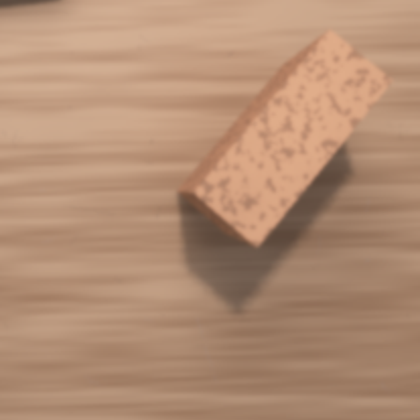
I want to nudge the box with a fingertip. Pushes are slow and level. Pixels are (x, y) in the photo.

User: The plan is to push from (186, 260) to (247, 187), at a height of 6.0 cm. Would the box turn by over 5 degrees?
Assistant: No
